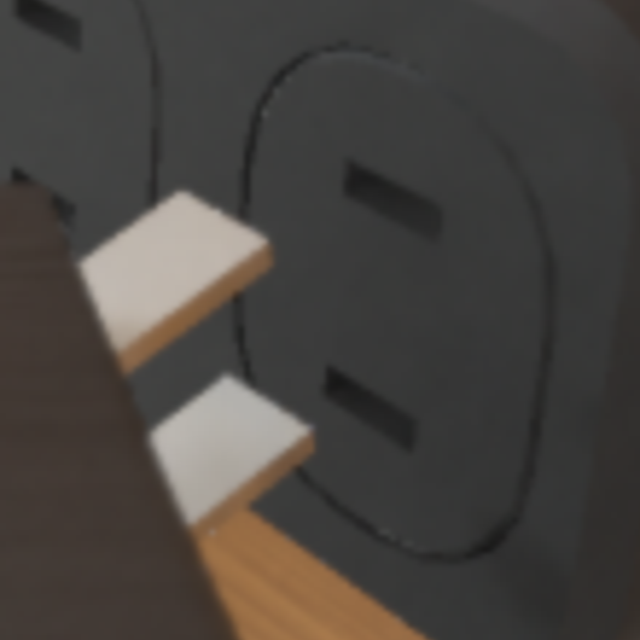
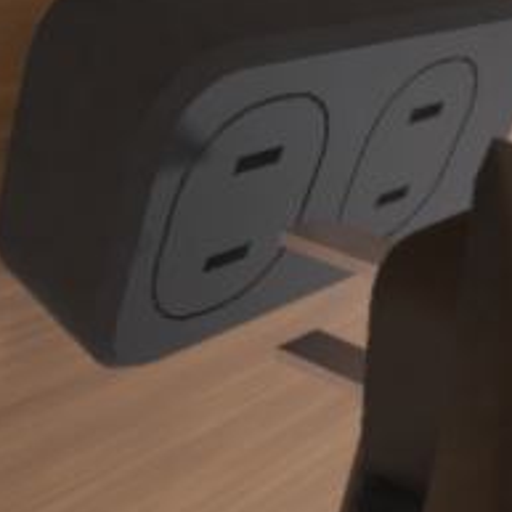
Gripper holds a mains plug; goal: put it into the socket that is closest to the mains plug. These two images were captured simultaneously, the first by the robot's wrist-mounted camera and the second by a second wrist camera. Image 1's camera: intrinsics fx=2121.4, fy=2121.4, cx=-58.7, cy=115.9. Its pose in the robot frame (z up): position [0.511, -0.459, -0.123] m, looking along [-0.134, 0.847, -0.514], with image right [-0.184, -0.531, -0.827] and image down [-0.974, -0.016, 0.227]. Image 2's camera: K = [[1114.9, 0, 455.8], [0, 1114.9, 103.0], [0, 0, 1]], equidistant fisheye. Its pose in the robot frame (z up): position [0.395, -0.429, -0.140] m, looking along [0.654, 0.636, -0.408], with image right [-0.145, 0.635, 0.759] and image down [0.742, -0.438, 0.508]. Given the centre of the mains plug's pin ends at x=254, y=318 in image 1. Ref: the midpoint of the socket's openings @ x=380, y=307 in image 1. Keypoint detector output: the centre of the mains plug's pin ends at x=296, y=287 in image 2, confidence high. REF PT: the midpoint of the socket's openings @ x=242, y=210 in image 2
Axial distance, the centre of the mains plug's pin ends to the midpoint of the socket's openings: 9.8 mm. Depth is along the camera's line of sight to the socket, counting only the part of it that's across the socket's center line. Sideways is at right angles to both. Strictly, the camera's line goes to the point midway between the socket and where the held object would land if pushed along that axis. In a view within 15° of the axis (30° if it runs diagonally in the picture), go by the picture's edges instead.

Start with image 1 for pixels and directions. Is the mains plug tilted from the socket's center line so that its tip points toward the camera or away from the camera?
Toward

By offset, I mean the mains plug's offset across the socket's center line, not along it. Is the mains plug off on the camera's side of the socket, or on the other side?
the camera's side
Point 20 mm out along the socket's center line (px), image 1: x=83, y=419
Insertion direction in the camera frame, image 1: [0.83, -0.23, 0.51]
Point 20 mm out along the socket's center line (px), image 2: x=382, y=323
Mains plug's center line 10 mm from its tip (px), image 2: x=373, y=318
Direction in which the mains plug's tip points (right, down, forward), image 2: [-0.82, -0.21, 0.53]
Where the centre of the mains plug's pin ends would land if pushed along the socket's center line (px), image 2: x=231, y=232
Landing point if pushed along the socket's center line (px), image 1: x=394, y=267
